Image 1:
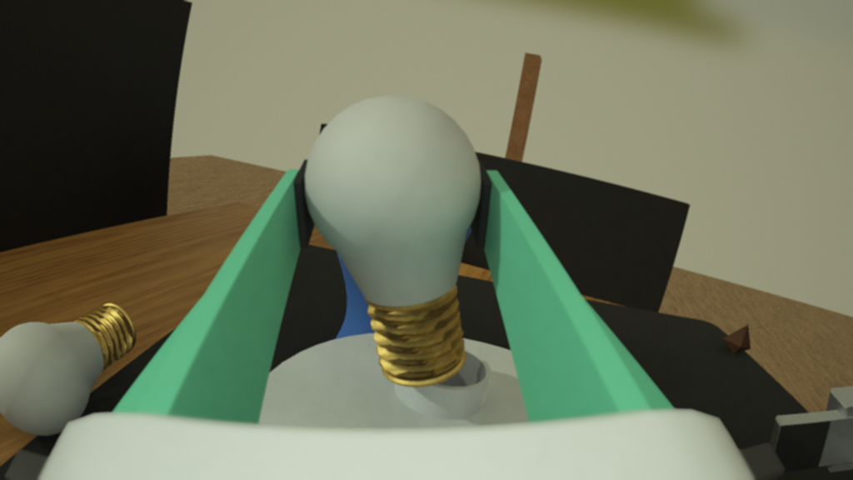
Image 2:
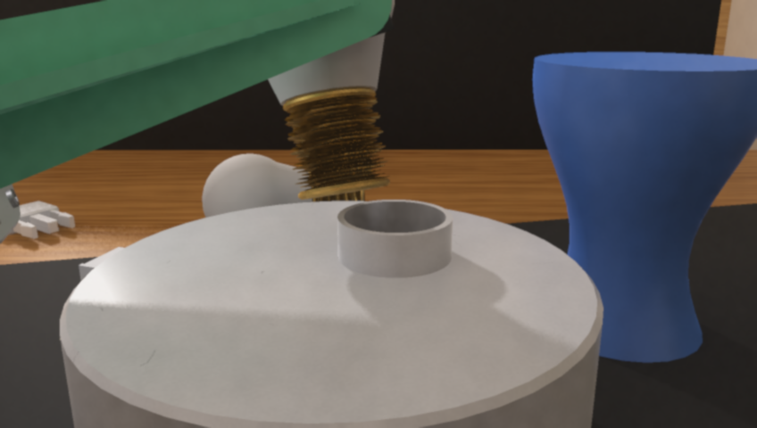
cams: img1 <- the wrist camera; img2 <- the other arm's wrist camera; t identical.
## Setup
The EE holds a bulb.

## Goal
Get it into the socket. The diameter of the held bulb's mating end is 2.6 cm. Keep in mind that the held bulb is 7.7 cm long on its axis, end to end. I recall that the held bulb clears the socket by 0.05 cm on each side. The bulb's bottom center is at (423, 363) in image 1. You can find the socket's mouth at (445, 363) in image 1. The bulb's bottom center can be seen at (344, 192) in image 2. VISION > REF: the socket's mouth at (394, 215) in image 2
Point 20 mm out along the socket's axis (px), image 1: (458, 308)

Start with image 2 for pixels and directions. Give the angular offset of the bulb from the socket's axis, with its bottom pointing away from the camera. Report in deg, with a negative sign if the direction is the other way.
-16

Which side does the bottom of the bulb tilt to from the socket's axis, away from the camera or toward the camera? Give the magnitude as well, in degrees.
Toward, 16°
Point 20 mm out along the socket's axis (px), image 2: (395, 141)
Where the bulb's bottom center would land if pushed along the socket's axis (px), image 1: (420, 378)

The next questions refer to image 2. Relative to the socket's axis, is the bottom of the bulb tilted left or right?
Right

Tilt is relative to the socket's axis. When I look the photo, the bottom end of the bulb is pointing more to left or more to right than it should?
right

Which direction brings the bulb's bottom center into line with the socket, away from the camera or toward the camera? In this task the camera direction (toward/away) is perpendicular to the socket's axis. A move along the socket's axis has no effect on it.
Toward

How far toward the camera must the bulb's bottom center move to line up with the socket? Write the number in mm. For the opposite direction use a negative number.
4.3
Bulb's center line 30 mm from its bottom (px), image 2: (326, 82)
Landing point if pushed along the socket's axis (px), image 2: (345, 211)

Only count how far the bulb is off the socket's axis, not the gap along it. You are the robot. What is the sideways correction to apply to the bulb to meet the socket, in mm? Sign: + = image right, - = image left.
+13.3 mm

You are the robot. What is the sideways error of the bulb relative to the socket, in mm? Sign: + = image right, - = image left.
-13.3 mm

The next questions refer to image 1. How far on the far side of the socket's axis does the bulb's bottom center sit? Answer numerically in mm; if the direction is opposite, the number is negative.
-12.3
